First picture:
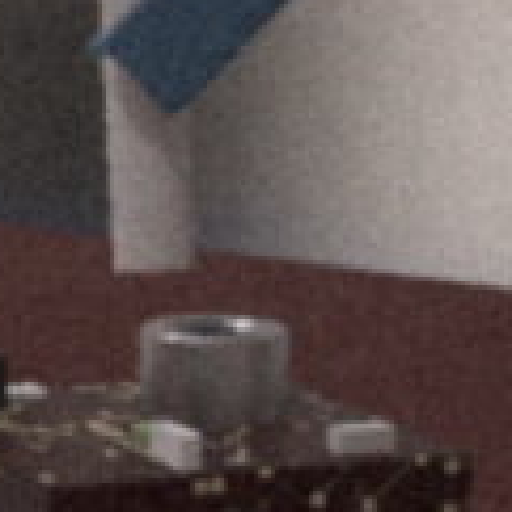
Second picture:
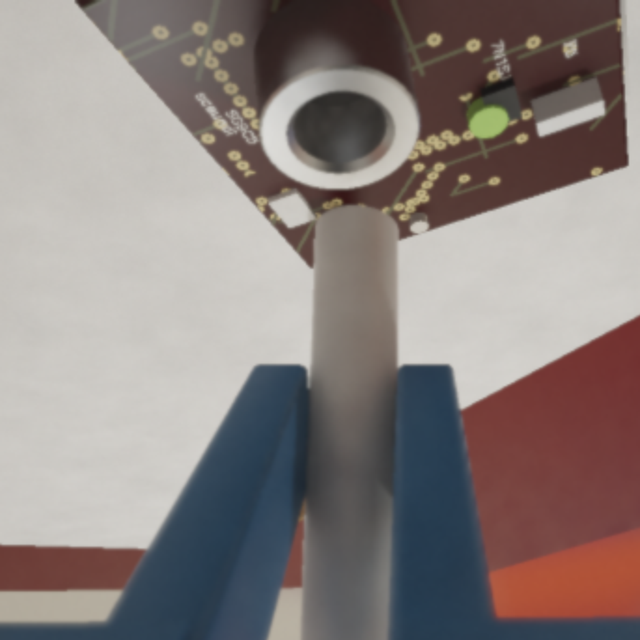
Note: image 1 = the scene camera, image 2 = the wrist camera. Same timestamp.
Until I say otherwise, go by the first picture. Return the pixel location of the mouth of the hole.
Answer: (214, 327)

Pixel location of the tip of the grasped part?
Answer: (155, 268)

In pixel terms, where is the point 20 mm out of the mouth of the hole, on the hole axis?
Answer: (217, 199)

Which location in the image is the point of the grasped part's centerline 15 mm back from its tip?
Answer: (150, 171)

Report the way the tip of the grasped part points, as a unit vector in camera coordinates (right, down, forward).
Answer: [0.05, 0.99, 0.15]

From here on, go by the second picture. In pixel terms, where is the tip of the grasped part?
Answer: (356, 230)

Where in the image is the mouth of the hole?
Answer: (341, 135)

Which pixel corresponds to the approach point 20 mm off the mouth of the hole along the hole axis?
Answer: (357, 253)

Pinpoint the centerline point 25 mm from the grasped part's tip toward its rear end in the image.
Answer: (354, 384)

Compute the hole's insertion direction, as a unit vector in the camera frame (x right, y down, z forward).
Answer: [-0.14, -0.93, 0.33]

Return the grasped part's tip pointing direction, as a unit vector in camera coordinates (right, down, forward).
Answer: [-0.01, -0.96, 0.28]

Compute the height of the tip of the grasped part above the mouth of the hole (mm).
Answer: 9.2

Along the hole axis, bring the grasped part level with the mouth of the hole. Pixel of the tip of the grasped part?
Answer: (350, 181)

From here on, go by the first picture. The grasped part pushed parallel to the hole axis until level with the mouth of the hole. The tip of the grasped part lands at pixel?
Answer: (154, 327)

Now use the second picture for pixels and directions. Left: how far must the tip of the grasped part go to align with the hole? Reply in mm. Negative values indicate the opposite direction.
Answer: 0.4

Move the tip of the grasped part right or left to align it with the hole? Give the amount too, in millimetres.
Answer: 0.4 mm left

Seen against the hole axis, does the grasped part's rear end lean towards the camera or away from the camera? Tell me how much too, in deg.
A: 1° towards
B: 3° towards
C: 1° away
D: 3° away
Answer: D

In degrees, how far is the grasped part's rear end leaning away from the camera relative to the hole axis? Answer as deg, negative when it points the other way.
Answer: 3

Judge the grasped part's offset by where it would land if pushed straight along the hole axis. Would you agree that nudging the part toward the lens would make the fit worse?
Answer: No

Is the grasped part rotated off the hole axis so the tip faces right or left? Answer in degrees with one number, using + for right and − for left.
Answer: 8

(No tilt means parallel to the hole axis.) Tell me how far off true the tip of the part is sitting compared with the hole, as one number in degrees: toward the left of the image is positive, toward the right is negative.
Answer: -8°

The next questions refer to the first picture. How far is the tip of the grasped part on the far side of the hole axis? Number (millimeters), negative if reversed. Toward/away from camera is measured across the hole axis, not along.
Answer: -1.6

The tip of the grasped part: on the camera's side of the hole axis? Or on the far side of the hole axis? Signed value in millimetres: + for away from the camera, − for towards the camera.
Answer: -1.6
